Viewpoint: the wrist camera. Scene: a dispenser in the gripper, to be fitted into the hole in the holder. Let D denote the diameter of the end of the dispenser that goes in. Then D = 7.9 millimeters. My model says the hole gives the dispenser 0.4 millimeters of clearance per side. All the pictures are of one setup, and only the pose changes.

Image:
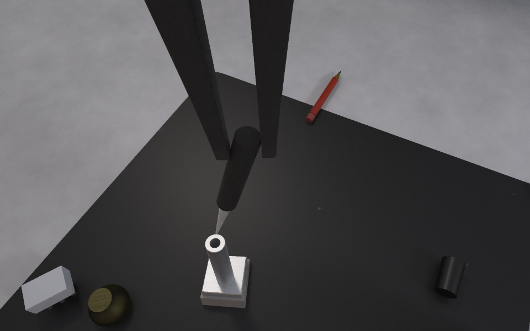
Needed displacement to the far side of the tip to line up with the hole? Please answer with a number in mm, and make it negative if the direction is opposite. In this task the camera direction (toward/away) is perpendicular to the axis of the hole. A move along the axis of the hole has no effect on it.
4.0
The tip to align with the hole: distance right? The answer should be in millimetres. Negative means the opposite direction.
-3.1
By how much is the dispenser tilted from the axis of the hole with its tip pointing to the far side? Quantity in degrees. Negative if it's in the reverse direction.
14

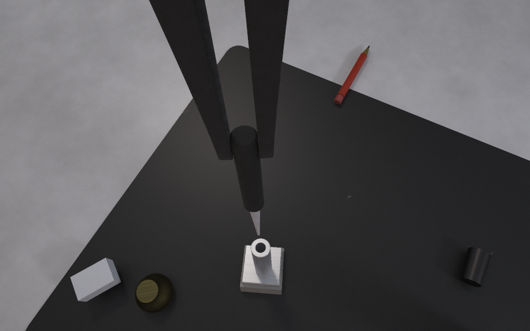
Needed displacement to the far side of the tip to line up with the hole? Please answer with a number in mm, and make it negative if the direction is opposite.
0.0
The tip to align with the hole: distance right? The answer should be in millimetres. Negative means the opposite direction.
0.0
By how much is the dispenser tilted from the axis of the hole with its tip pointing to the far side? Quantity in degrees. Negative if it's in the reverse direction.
0

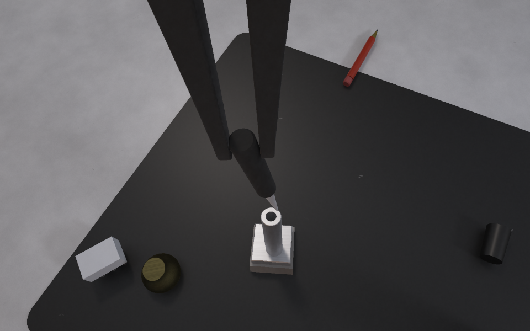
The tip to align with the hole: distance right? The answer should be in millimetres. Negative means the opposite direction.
-5.3
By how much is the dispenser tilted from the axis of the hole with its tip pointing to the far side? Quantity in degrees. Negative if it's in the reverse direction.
12

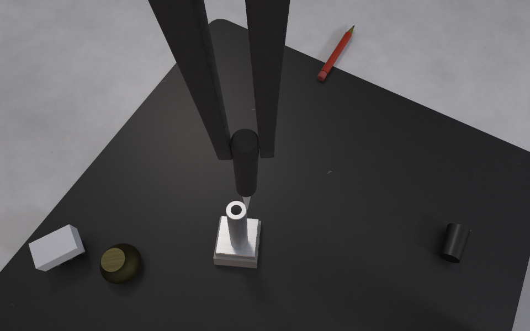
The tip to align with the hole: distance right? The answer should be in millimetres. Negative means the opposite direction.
-8.3
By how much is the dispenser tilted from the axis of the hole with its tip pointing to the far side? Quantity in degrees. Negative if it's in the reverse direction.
11

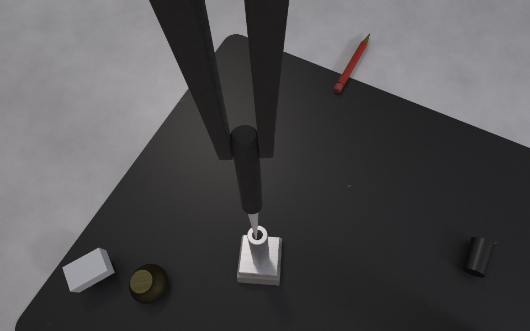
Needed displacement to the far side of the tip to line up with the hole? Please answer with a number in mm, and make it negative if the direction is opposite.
8.4
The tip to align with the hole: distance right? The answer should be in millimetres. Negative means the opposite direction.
1.4
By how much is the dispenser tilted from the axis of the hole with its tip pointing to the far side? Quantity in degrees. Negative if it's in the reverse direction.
-1

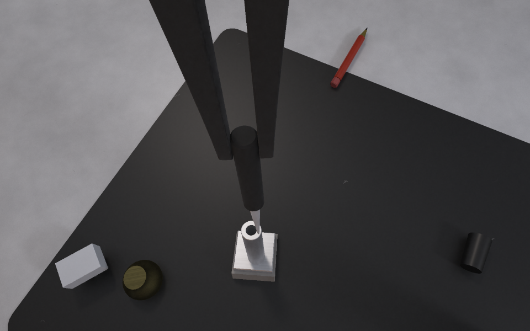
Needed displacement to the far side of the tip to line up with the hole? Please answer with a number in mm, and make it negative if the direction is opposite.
7.2
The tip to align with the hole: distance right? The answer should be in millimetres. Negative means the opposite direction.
-5.1
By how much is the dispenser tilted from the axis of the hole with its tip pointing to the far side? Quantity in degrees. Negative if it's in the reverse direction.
0
